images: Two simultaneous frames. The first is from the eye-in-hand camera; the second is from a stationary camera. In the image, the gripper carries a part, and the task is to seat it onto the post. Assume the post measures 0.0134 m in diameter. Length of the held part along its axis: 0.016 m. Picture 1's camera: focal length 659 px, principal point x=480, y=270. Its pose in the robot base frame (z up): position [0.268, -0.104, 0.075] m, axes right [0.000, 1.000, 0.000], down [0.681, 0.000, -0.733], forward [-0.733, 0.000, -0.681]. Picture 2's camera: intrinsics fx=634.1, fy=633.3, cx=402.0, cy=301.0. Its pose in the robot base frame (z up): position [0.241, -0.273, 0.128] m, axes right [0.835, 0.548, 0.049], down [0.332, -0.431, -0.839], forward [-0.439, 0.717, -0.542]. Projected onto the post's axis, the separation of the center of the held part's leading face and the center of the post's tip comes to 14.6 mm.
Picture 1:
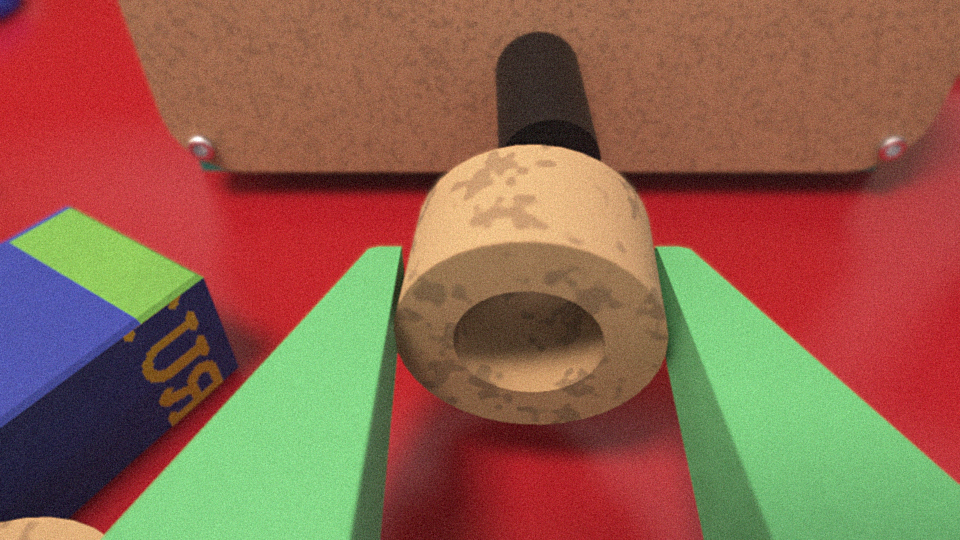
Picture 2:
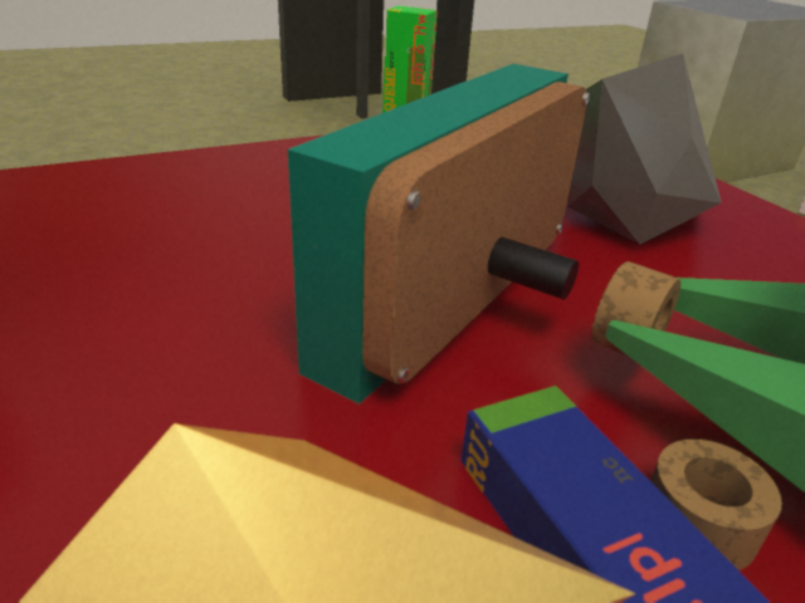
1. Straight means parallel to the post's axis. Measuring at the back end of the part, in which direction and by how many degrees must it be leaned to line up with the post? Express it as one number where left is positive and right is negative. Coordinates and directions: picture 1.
-5°
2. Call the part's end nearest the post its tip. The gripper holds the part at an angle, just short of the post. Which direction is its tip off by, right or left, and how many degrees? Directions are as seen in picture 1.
Right, 5 degrees
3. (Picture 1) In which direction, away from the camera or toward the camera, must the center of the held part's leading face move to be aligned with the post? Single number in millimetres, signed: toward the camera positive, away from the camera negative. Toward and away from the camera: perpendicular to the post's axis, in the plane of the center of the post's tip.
1
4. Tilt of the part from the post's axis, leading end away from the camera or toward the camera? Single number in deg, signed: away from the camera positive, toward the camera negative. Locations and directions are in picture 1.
1
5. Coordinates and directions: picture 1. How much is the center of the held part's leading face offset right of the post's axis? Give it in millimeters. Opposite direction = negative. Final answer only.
-3
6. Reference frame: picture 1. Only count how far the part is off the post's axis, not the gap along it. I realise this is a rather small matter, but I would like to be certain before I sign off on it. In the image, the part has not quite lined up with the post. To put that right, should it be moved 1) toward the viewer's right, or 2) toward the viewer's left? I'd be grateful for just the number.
1
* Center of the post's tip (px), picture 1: x=549, y=164
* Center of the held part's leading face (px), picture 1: x=531, y=243
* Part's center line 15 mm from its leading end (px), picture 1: x=528, y=340
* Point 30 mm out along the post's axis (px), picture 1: x=573, y=336
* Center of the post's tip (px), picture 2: x=570, y=280
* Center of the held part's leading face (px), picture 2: x=611, y=302
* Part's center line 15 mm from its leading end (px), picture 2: x=659, y=320
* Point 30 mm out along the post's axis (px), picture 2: x=665, y=311
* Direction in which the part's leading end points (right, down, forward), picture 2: [-0.79, -0.36, 0.50]
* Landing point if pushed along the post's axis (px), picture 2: x=566, y=287
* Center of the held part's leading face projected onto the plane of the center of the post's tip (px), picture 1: x=525, y=171
